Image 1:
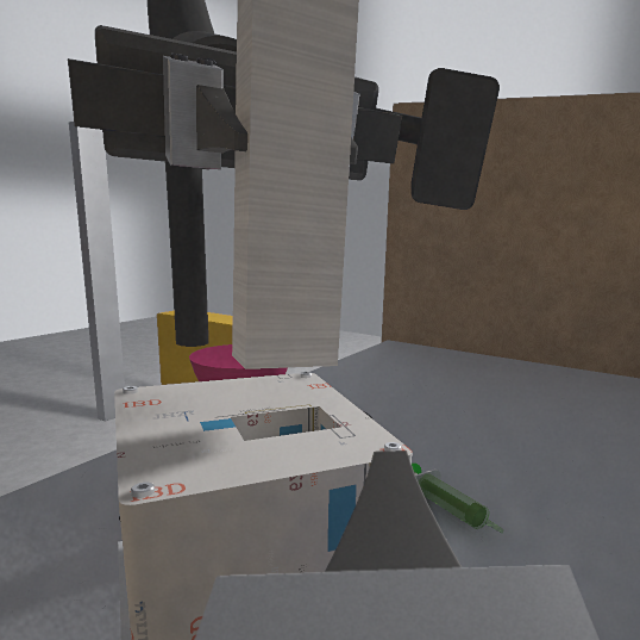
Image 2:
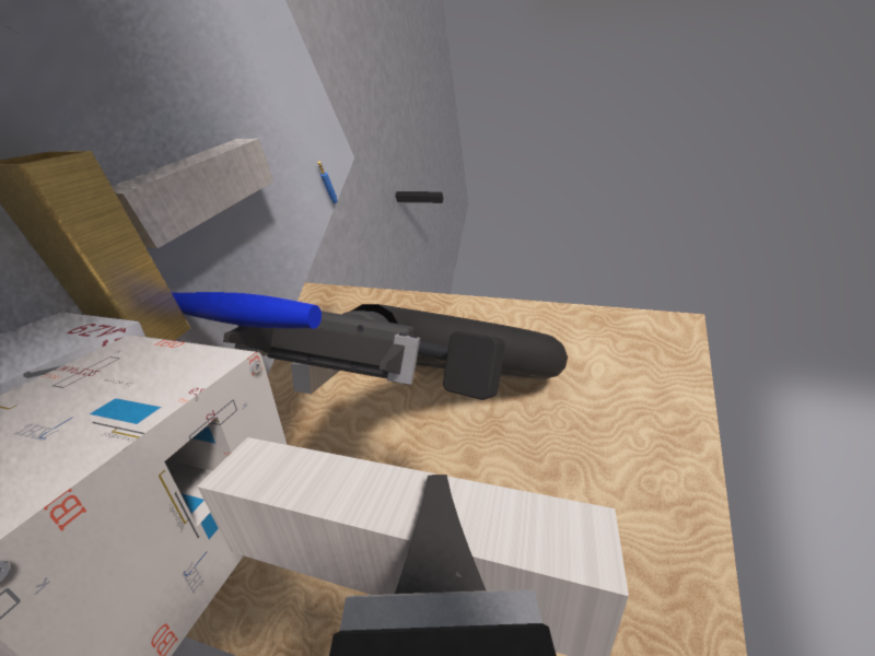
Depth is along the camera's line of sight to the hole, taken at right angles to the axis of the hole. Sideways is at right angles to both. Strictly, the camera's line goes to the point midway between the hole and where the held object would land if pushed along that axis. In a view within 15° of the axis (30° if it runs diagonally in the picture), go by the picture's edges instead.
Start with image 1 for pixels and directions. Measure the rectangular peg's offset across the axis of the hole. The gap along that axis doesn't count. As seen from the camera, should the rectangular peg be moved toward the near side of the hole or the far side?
near

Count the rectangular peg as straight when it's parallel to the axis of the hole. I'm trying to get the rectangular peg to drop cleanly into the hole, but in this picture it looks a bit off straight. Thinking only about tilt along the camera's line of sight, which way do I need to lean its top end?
Toward the camera

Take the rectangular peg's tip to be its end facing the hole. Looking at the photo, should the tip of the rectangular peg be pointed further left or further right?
It should be pointed further right.

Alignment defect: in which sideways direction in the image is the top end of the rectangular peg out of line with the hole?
Right
